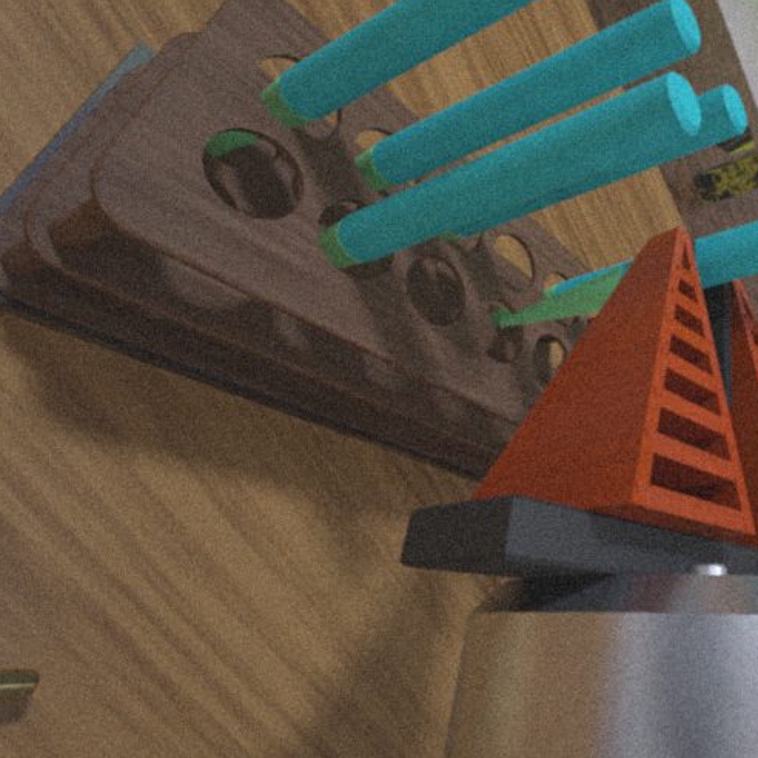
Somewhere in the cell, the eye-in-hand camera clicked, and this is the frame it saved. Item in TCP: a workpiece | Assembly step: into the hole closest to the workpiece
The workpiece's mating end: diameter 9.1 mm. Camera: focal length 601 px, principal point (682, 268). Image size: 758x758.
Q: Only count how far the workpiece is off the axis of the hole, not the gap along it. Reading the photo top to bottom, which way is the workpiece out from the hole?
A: Toward the top

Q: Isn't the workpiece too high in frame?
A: Yes

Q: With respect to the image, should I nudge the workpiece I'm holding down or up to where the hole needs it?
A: down
